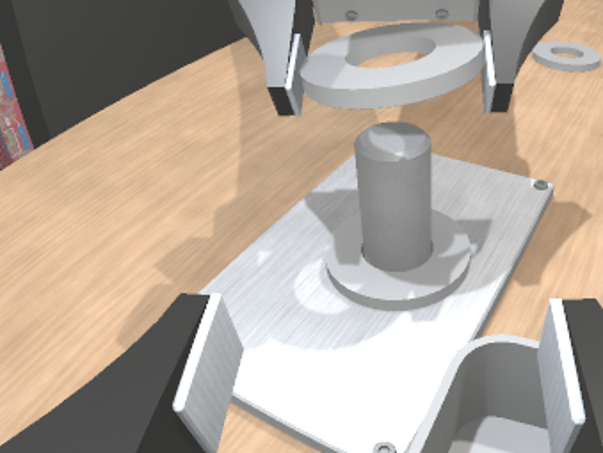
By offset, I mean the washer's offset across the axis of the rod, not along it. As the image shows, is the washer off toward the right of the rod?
Yes
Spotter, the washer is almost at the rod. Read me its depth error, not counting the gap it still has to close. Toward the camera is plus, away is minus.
+2.0 mm
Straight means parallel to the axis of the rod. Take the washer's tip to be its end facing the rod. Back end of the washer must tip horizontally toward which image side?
Right
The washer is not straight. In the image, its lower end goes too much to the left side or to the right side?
right
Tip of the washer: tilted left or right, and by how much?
Right by 7°
